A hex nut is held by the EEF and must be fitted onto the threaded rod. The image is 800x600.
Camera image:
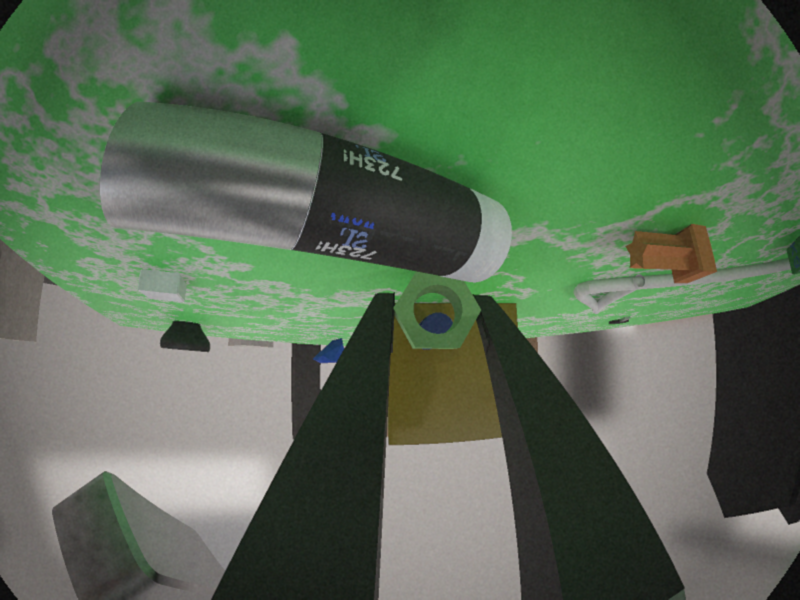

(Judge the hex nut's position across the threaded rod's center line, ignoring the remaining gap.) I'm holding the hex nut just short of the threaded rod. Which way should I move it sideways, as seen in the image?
Right.
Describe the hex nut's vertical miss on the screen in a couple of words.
Too far up
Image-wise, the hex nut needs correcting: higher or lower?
Lower
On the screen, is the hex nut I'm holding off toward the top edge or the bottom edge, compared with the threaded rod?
top
